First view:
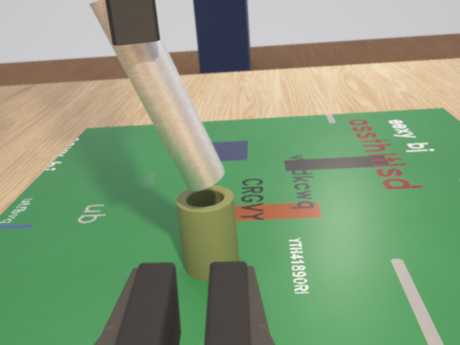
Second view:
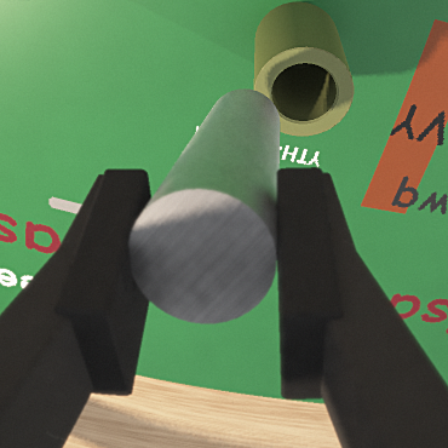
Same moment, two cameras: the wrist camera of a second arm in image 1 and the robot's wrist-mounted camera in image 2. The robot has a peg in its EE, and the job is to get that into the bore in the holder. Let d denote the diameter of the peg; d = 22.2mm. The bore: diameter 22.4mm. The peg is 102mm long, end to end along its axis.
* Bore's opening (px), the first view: x=204, y=197
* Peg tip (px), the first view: x=205, y=178
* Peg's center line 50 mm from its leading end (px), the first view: x=164, y=96
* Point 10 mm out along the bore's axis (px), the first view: x=203, y=182
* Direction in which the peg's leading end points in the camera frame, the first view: [0.38, 0.80, 0.46]
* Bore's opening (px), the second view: x=304, y=93
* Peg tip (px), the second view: x=244, y=124
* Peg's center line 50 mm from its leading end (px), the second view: x=230, y=166
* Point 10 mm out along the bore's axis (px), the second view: x=306, y=107
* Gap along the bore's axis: 21.2 mm
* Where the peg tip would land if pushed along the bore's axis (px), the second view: x=245, y=92
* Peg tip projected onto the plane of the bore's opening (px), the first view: x=209, y=213
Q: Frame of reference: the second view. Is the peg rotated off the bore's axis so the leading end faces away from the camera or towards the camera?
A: Away
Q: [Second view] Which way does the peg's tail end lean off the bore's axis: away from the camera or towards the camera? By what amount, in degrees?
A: Towards, 19°
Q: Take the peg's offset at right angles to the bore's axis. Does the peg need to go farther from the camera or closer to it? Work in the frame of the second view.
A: Farther from the camera, by 1.5 mm.
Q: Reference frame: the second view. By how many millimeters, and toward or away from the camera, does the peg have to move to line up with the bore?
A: 1.5 mm away from the camera.
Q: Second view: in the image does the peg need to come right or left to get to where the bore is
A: right
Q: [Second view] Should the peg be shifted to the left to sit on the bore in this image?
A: No
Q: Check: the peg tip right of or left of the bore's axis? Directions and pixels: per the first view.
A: Right
